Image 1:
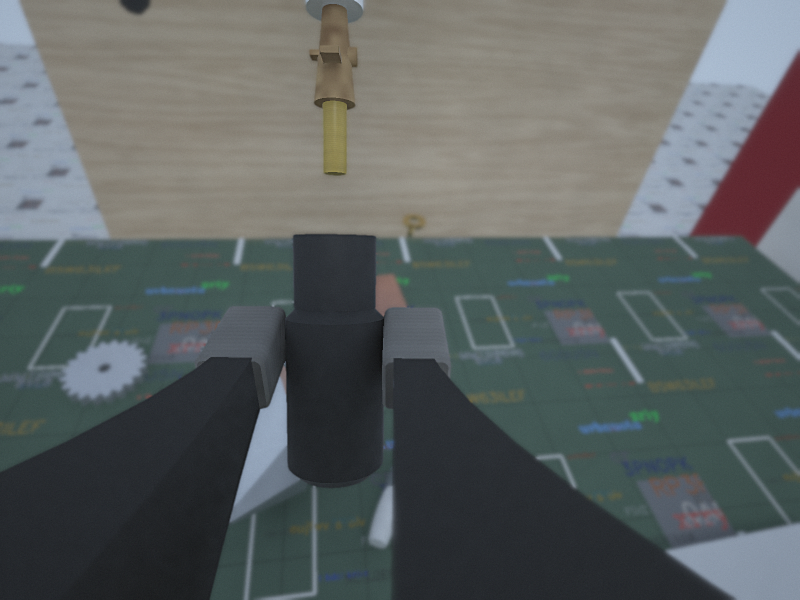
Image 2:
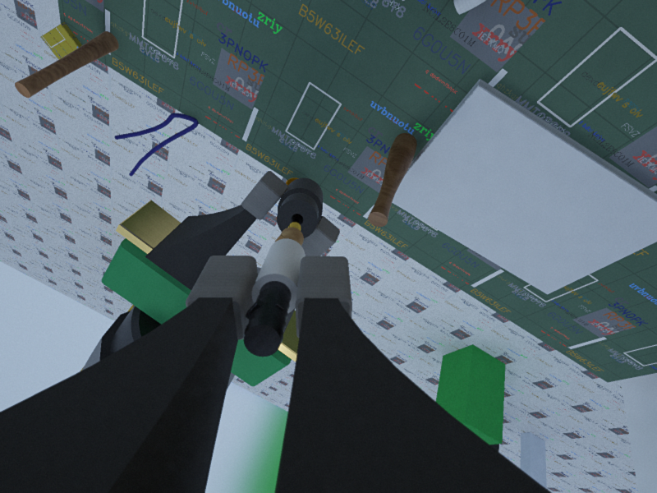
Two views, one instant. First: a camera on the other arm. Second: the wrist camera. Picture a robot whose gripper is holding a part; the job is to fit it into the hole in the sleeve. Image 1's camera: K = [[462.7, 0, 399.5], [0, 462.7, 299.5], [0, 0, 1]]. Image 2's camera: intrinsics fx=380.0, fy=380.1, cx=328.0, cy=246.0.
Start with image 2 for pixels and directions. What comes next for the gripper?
It's lined up and straight, so guide it straight in.

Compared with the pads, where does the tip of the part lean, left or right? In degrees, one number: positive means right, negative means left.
0

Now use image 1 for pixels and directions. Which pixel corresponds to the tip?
(334, 174)

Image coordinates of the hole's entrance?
(334, 235)

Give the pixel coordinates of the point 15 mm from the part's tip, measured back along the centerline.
(334, 84)

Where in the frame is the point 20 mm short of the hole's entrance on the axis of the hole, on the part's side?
(334, 118)

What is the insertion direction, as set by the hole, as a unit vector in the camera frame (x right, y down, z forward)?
[-0.01, 0.99, 0.10]

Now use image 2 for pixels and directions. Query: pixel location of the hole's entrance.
(297, 219)

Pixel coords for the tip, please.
(294, 227)

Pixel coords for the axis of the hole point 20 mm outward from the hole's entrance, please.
(292, 236)

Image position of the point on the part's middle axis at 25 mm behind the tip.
(287, 253)

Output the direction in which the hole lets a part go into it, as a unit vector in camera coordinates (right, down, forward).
[0.00, -0.32, 0.95]

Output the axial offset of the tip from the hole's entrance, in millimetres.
10.6

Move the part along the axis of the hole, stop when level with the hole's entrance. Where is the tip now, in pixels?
(297, 219)

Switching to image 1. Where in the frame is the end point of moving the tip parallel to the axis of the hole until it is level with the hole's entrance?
(335, 235)

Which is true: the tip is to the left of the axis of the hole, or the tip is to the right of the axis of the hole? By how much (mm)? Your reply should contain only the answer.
0.0 mm
